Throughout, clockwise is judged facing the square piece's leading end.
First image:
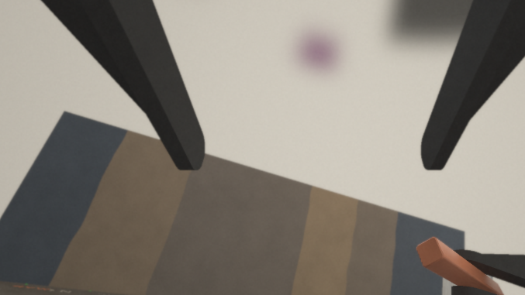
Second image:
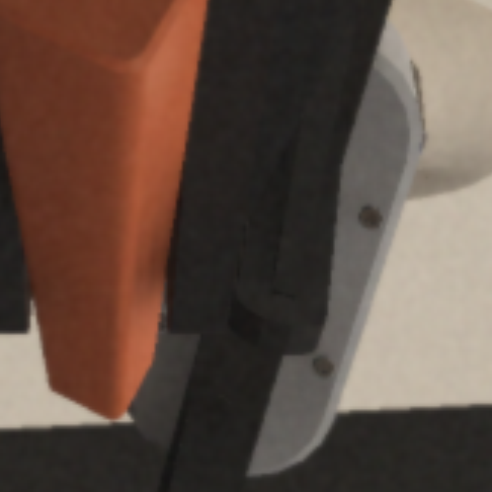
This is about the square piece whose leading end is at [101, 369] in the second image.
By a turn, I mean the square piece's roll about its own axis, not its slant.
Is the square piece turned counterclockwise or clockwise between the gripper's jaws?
counterclockwise
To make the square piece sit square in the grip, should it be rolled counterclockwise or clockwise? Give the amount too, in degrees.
27.5° clockwise
